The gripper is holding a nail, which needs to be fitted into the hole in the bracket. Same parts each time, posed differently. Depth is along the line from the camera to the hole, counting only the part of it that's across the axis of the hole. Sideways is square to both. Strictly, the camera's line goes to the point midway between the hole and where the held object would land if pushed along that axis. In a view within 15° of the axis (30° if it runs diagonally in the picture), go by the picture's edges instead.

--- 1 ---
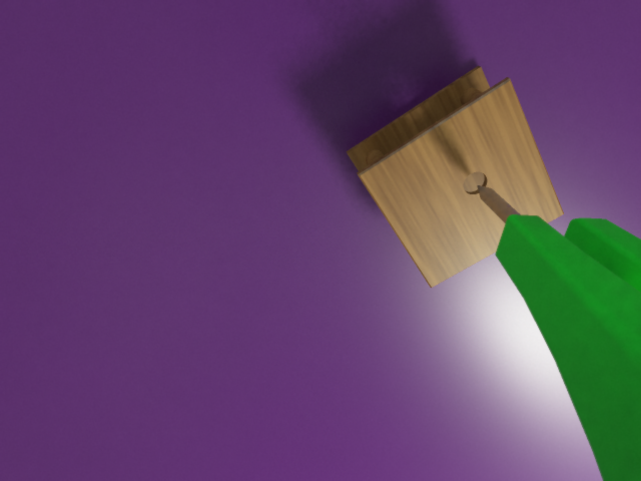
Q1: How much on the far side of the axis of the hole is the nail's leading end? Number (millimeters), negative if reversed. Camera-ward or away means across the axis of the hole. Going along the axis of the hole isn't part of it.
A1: 0

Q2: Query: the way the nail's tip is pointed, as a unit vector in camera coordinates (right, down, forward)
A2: [-0.09, -0.49, 0.87]

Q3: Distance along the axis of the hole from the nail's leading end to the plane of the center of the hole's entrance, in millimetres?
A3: 2 mm

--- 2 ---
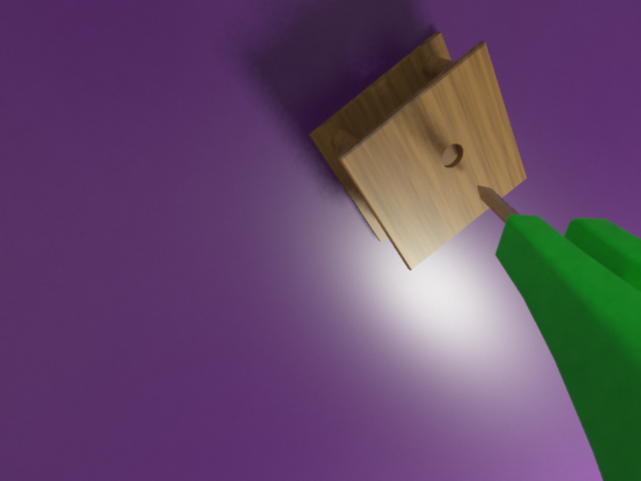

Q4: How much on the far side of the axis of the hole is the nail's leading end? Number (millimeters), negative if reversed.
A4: 10

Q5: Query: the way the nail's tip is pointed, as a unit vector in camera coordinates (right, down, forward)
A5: [-0.09, -0.49, 0.87]

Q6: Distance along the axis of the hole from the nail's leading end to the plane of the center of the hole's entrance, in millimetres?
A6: 3 mm

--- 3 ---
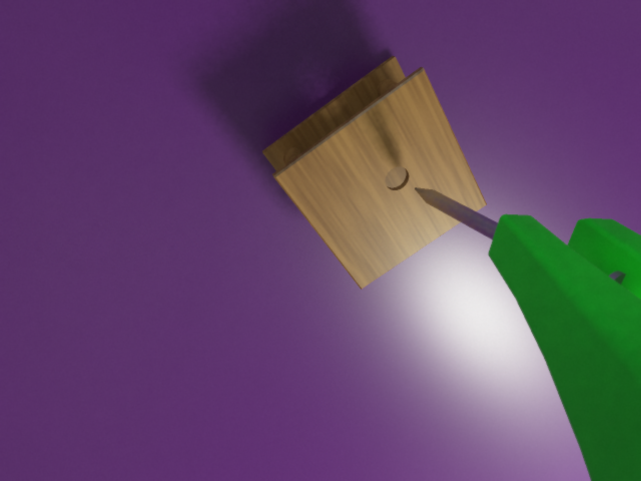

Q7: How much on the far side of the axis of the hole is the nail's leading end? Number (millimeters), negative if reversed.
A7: 3

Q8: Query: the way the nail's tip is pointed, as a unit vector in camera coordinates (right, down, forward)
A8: [-0.51, -0.45, 0.73]

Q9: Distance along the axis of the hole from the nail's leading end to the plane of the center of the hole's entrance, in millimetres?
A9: 3 mm

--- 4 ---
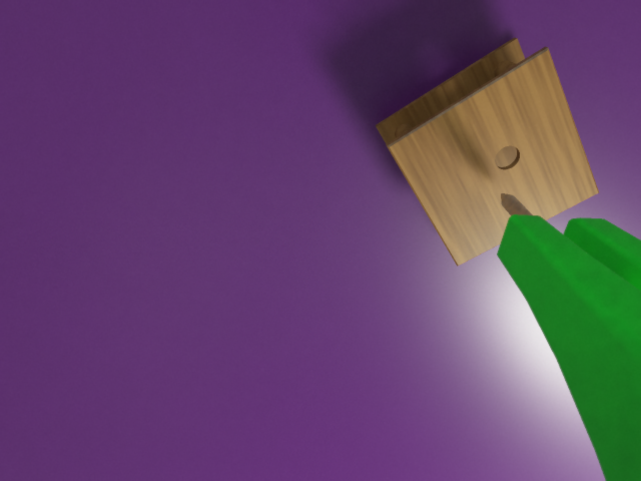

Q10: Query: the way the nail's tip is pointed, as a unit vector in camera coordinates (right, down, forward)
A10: [0.06, -0.44, 0.90]

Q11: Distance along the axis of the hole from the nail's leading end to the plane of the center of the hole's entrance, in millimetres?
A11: 2 mm

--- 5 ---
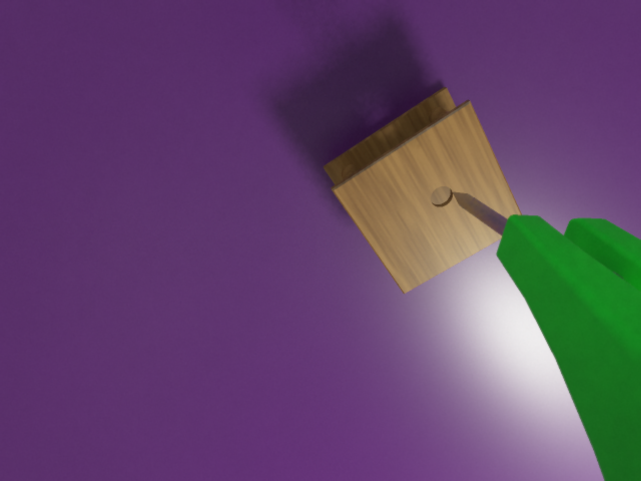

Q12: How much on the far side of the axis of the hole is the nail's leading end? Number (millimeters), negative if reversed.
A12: -4

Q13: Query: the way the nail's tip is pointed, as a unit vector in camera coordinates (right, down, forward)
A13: [-0.24, -0.44, 0.87]

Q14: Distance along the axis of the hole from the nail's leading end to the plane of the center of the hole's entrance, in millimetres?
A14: 9 mm
